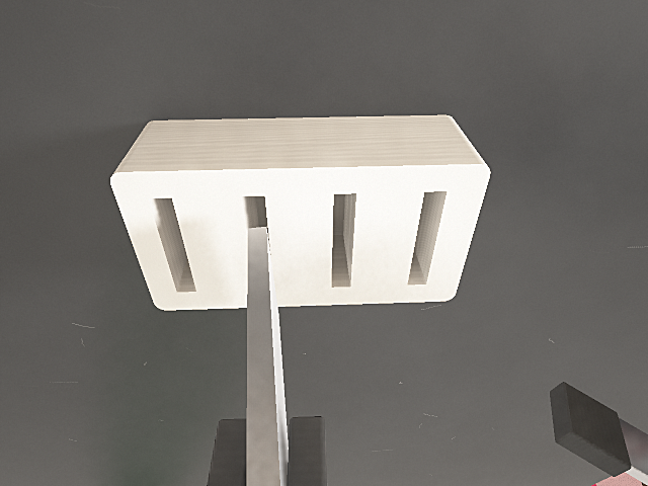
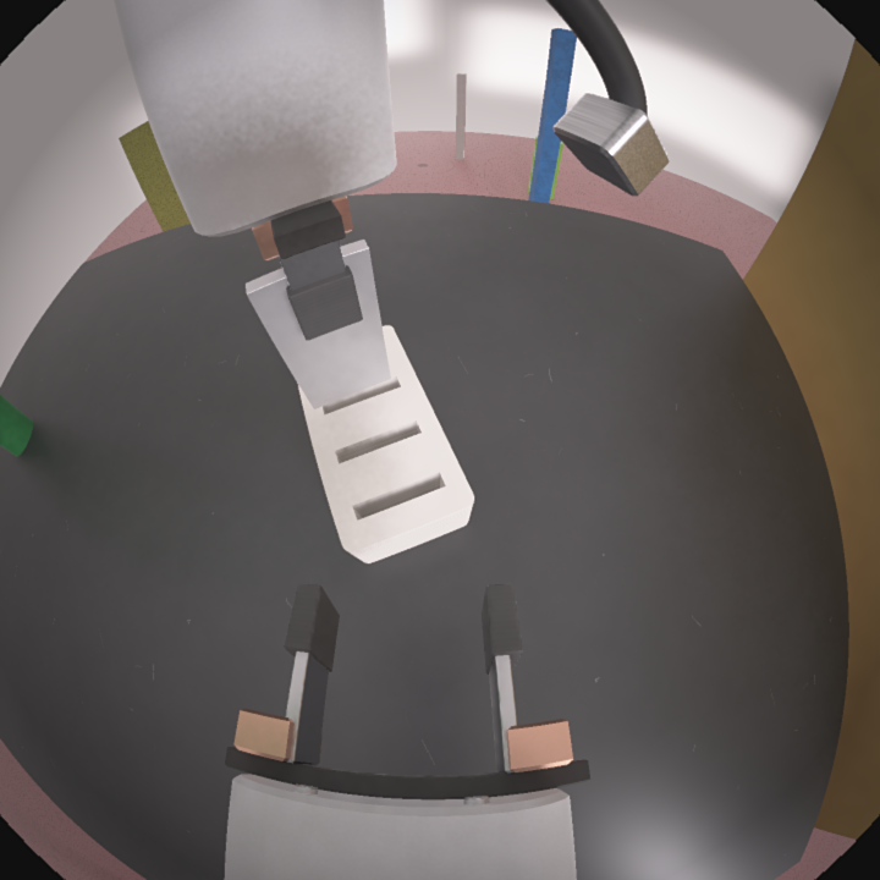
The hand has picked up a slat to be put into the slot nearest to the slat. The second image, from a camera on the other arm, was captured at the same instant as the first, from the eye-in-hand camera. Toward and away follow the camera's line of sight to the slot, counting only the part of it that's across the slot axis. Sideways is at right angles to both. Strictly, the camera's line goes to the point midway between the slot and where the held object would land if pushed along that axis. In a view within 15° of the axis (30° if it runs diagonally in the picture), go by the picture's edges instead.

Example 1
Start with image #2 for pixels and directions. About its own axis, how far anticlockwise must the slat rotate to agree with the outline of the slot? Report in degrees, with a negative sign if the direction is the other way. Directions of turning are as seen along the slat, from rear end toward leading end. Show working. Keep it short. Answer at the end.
Across its leading end, its midline runs from [312, 405] to [389, 374]
Matched to the slot, that would run from [312, 404] to [389, 375]
So it's rolled about 2° anticlockwise
So: -2

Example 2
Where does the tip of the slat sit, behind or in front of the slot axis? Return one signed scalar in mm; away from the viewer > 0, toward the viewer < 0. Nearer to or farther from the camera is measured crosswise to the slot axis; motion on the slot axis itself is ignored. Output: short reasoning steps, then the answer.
Image #2: leading end at [351, 389], slot at [360, 395]
Image #1: leading end at [264, 274], slot at [259, 246]
Let g be the gap along the axis, d the offset away from image #2's camera, and s the offset to the right in image #2
s ≈ -3.9 mm
In image #2 it looks 4.5 mm out along the axis: 0.59 g + 0.81 d + 0.01 s = 4.5
In image #1 it looks 2.9 mm across the axis (right is positive): -0.98 d - 0.18 s = 2.9
Solving: g = 10.8 mm, d = -2.2 mm
So: -2.2

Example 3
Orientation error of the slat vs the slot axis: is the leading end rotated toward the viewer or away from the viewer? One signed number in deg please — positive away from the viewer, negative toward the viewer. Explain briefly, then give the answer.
If it were straight, the slat would be seen about 38° from end-on
It's seen about 33° from end-on
Its rear end leans 38 - 33 = 5° toward the viewer, so its leading end points away from the viewer
So: 5

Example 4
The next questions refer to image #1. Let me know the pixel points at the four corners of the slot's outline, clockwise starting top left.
[241, 196], [264, 195], [274, 289], [254, 289]

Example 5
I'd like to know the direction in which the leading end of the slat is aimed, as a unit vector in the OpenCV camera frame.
[-0.13, -0.62, 0.77]

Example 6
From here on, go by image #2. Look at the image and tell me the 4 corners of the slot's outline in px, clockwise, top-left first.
[321, 403], [396, 376], [401, 386], [324, 415]

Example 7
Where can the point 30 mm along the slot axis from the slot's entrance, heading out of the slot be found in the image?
[349, 360]

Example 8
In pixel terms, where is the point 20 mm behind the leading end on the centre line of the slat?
[342, 368]

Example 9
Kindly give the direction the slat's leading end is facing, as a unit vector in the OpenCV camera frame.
[-0.02, 0.38, 0.93]

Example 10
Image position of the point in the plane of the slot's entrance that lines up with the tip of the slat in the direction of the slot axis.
[355, 400]

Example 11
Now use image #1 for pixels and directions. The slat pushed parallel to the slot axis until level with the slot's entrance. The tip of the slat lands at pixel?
[266, 254]
